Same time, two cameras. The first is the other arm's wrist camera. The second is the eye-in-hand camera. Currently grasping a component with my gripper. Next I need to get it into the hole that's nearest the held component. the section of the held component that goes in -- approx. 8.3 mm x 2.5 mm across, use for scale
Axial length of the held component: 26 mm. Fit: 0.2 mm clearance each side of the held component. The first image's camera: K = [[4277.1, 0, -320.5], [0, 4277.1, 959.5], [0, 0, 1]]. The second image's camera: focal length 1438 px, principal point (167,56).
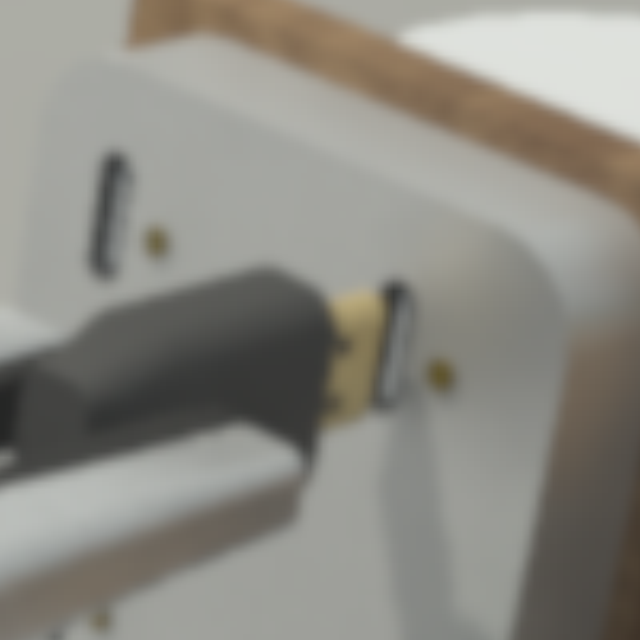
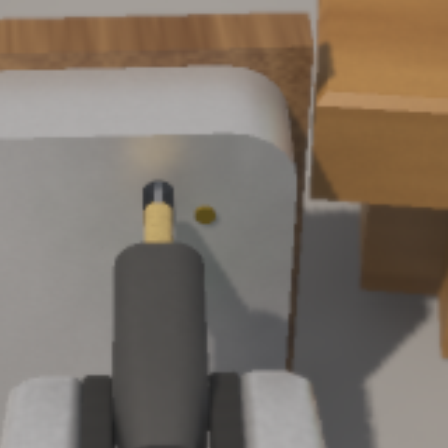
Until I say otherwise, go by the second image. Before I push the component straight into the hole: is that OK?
Yes. It's lined up and straight, so guide it straight in.
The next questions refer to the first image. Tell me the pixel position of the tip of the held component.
(362,356)
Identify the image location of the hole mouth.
(388,349)
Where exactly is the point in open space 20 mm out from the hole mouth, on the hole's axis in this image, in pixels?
(155,418)
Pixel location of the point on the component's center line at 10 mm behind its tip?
(246,390)
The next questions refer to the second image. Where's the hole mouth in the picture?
(158,214)
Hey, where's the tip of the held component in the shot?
(158,232)
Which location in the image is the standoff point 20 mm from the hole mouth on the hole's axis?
(162,390)
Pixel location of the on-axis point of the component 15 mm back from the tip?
(160,364)
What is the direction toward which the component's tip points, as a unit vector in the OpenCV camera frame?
[-0.02, -0.64, 0.77]
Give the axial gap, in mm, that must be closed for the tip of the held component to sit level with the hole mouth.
2 mm
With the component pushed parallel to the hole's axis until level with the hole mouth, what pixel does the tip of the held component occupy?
(158,214)
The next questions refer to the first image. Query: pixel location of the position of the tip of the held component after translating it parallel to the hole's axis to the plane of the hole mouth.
(387,349)
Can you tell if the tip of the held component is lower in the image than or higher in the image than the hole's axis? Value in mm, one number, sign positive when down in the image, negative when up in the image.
0
